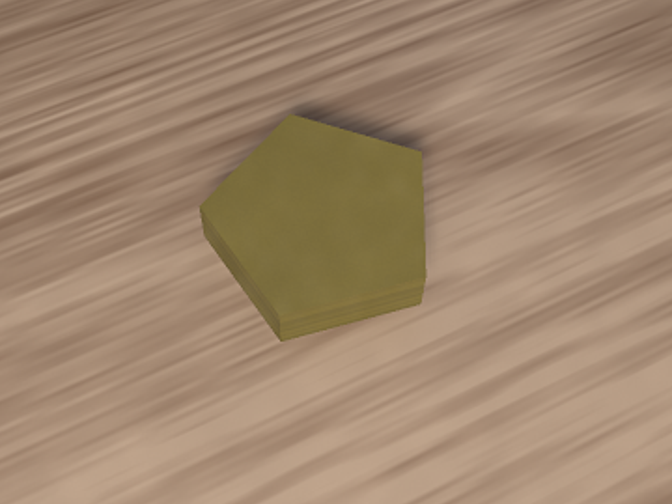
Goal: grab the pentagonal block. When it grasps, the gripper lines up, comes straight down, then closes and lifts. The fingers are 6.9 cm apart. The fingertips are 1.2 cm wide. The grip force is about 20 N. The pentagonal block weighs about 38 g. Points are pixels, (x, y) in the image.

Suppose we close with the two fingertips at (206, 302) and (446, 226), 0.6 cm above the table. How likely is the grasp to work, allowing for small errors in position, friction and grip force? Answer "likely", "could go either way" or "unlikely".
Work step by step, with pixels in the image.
Way in: clear.
The fingers overlap it by 1.0 cm from their tips.
Width at the pads: 5.2 cm
Once gripped, the pads press on it about 20° from head-on.
Weight: about 38 g
Center of mass: (323, 224), 1.1 cm horizontally from the middle of where it's gripped
The pads can hold that.
Answer: likely
